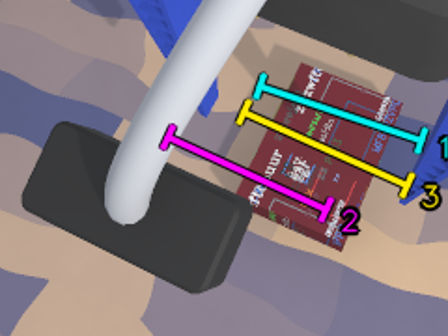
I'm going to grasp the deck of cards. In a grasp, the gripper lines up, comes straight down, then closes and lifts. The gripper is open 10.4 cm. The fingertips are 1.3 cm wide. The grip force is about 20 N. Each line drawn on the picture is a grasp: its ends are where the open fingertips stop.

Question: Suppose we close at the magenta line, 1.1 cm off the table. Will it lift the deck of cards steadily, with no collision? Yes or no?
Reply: No
